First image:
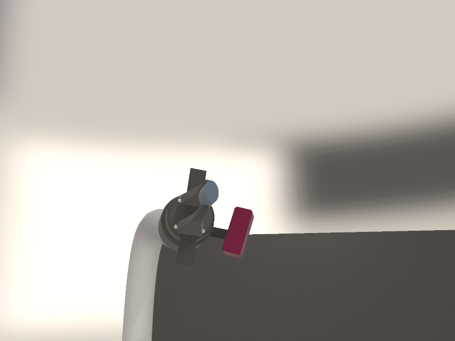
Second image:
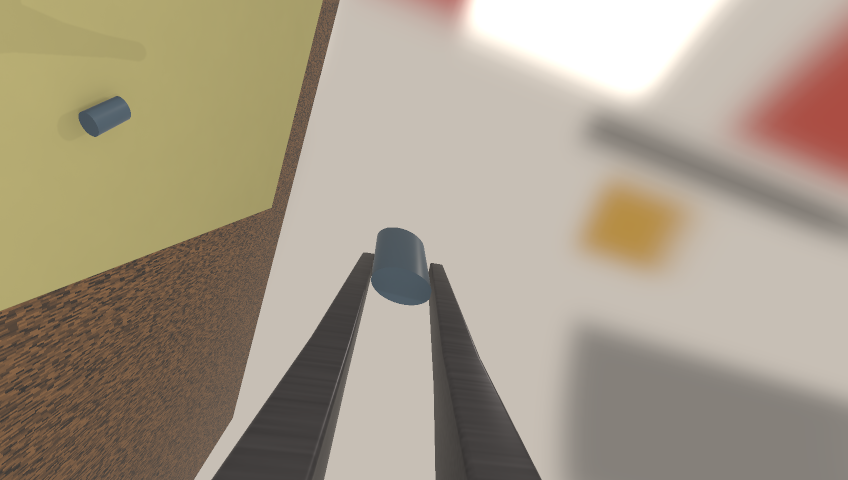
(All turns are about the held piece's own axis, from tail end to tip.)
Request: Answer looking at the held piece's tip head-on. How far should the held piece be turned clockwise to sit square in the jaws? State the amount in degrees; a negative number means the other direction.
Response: 15.3
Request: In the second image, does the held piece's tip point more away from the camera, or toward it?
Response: away
